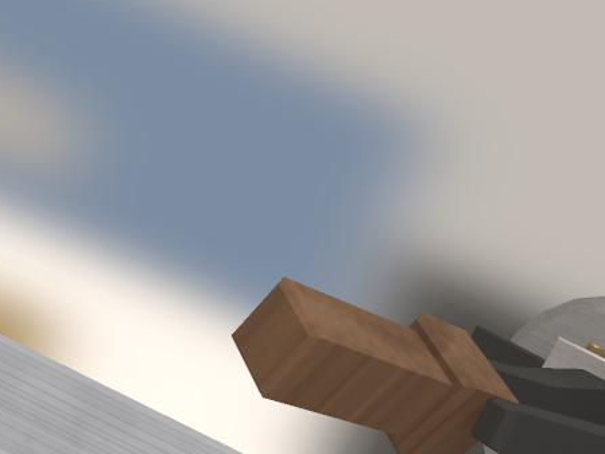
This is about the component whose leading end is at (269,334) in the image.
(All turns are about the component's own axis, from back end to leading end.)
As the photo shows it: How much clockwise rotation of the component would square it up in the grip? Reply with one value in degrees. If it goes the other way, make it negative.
-21.5

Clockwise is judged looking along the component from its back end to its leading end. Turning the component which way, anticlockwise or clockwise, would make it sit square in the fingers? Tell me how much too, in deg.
Clockwise, 21.5°

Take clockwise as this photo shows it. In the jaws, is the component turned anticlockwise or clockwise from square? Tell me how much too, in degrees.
Clockwise, 21.5°
